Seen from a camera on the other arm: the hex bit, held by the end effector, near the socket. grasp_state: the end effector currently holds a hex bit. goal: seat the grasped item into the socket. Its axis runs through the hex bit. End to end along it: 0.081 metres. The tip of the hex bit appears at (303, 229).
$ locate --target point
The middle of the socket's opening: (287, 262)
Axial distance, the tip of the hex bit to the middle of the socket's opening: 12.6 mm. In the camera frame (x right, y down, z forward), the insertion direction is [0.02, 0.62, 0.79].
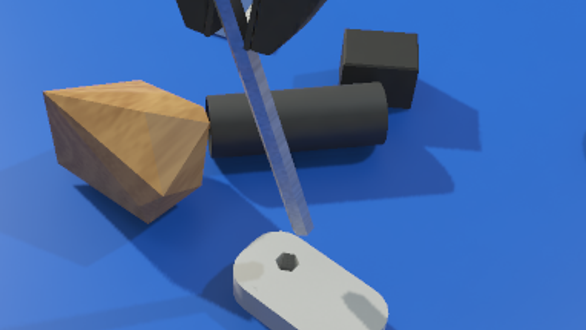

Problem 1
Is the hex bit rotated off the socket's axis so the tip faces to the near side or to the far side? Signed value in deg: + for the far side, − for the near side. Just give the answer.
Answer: -2
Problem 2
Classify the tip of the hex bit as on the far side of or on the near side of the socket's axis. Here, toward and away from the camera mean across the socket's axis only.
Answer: far side
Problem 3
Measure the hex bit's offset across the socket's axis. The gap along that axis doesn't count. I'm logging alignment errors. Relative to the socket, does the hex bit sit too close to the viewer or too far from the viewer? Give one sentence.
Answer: It sits too far from the viewer.
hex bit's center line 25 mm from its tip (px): (281, 163)
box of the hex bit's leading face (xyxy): [293, 221, 313, 236]
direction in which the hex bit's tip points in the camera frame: [0.30, 0.65, 0.70]
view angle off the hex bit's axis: 42°
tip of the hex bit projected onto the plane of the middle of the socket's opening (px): (300, 257)
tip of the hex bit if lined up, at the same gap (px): (290, 233)
